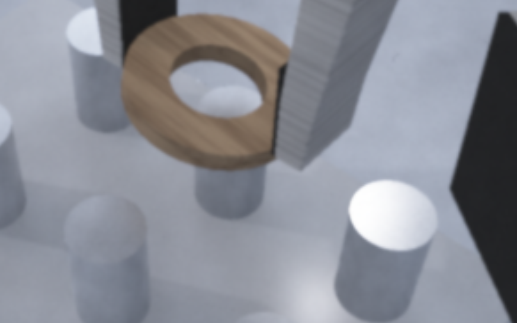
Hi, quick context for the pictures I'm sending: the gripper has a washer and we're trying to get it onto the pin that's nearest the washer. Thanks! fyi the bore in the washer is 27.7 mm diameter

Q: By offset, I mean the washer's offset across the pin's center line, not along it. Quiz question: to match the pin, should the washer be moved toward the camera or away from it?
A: Away from it

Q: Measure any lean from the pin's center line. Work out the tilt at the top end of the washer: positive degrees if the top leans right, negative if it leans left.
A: +9°

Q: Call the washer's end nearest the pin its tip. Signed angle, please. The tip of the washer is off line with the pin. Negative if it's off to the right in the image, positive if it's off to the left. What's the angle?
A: 9°

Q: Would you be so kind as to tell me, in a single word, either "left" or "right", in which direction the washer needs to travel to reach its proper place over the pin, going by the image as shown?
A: right

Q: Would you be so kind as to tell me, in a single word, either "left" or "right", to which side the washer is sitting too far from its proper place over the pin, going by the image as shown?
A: left

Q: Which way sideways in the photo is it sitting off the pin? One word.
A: left
